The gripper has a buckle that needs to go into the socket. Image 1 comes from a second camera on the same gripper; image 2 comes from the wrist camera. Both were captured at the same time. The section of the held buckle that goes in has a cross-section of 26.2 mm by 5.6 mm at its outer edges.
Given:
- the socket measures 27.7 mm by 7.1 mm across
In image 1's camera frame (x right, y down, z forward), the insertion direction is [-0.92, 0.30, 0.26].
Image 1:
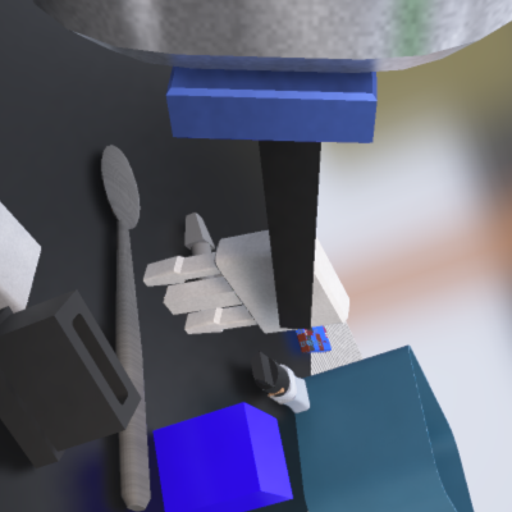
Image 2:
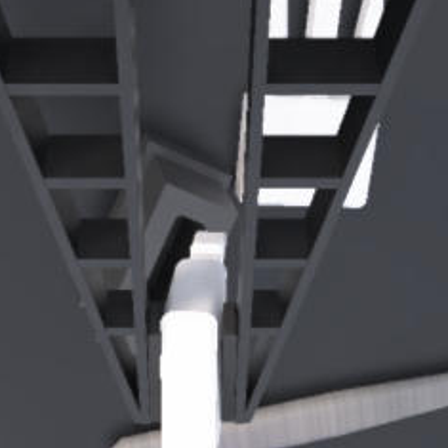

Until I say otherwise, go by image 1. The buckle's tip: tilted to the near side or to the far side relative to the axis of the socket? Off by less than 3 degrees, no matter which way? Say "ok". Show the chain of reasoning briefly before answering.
If it were straight, the buckle would be seen about 67° from end-on
It's seen about 58° from end-on
Its back end leans 67 - 58 = 9° to the near side, so its tip points to the far side
=> Far side

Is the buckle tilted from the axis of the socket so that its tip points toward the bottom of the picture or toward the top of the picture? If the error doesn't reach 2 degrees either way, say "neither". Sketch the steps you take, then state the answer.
Tip at (169, 300)
30 mm back along its center line: (272, 283)
If it were straight, that would be at (273, 262)
The difference has a component of 20.1 px toward the bottom of the picture
At about 4.04 px/mm, that's 20.1 / 4.04 = 5.0 mm
Its back end leans asin(5.0 / 30) = 10° that way, so its tip points toward the top of the picture
=> Up

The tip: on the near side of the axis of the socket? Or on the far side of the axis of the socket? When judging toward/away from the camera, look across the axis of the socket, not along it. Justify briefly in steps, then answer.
Image 1: tip at (169, 300), socket at (101, 359)
Image 2: tip at (210, 292), socket at (165, 278)
Let g be the gap along the axis, d the offset away from image 1's camera, and s the offset downward in image 1
s ≈ -8.8 mm
In image 1 it looks 21.6 mm out along the axis: 0.87 g + 0.48 d + 0.01 s = 21.6
In image 2 it looks 5.0 mm out along the axis: 0.38 g + 0.81 d + 0.45 s = 5.0
Solving: g = 25.4 mm, d = -0.9 mm
=> Near side

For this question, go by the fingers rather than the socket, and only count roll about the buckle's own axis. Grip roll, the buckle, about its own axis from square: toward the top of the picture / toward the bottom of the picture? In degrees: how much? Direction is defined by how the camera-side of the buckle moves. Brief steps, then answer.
Across its tip, its midline runs from (166, 308) to (171, 292)
Square in the fingers, that would run from (167, 308) to (171, 292)
So it's rolled about 0°
=> 0 degrees

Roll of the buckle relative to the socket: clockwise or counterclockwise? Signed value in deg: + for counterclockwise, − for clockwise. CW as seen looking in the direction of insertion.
25

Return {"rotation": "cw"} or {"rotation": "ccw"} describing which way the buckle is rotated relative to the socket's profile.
{"rotation": "ccw"}
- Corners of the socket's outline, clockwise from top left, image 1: (79, 311), (129, 393), (122, 407), (70, 322)
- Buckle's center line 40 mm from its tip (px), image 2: (191, 389)
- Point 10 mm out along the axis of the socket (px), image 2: (171, 296)
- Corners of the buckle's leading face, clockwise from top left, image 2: (196, 231), (226, 232), (223, 349), (195, 347)
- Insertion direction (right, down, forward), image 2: [-0.14, -0.55, 0.83]
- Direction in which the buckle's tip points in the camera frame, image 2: [0.09, -0.56, 0.83]
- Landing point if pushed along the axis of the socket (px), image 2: (191, 246)
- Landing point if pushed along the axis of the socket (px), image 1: (87, 330)
